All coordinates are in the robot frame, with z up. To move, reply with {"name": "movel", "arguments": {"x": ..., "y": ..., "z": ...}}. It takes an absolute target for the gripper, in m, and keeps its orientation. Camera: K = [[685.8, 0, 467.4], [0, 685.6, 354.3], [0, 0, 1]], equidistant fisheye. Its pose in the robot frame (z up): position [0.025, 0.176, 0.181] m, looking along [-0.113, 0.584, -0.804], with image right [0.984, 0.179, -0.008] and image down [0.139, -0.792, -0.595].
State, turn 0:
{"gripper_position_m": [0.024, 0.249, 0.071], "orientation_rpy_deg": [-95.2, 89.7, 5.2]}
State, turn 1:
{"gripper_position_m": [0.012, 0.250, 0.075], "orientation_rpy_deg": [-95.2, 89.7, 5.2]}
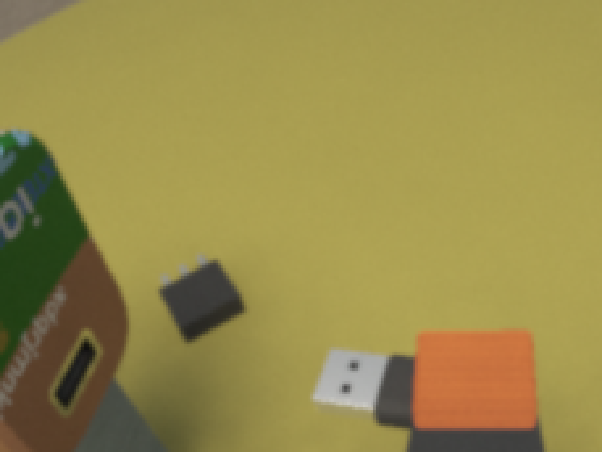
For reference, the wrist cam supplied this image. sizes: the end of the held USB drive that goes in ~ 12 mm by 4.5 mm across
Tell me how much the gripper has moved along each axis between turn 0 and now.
[-0.012, 0.001, 0.004]
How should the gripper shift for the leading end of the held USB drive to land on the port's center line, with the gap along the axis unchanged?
{"name": "movel", "arguments": {"x": 0.012, "y": 0.230, "z": 0.096}}
